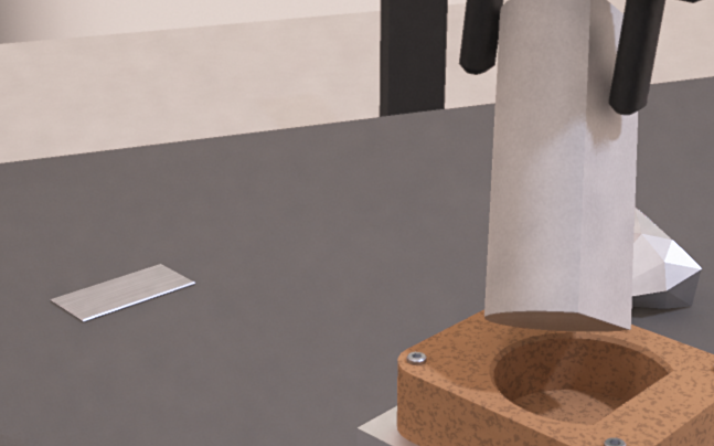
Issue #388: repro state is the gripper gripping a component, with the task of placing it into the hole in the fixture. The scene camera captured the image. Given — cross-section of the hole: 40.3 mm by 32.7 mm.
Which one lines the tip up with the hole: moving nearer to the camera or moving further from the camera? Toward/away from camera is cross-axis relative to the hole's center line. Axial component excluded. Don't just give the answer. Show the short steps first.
Tip at (563, 322), hole at (583, 375)
Gap along the axis ≈ 11.6 mm
Pushed straight in, it lands at (560, 367)
Its miss has a component of 5.9 px further from the camera
Scale that way ≈ 2.13 px/mm
Offset = 5.9 / 2.13 = 2.8 mm
Answer: nearer

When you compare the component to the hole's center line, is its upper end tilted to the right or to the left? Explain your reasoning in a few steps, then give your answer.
Tip at (563, 322)
50 mm back along its center line: (572, 105)
If it were straight, that would be at (580, 105)
The difference has a component of 9.2 px to the left
At about 4.63 px/mm, that's 9.2 / 4.63 = 2.0 mm
Its upper end leans asin(2.0 / 50) = 2° that way, so its tip points to the right
Answer: left

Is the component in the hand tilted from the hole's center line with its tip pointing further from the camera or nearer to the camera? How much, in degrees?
nearer, 34°

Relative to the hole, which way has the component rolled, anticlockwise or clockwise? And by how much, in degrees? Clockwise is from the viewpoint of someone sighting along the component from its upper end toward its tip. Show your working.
Across its tip, its midline runs from (508, 322) to (621, 321)
Matched to the hole, that would run from (512, 323) to (617, 320)
So it's rolled about 8° anticlockwise
Answer: anticlockwise, 8°

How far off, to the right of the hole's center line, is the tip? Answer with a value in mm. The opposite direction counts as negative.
-5.4
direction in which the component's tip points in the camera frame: [-0.06, 0.99, -0.16]
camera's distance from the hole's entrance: 28.9 cm
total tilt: 34°
